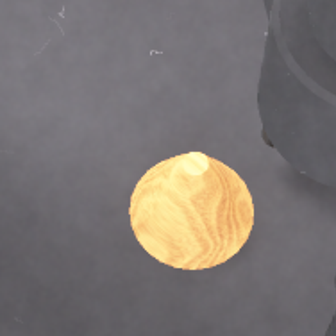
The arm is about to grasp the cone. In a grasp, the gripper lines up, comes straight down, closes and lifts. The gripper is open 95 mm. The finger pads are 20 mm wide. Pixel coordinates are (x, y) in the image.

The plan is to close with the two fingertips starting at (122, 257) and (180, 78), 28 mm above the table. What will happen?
It slips out as the fingers close.
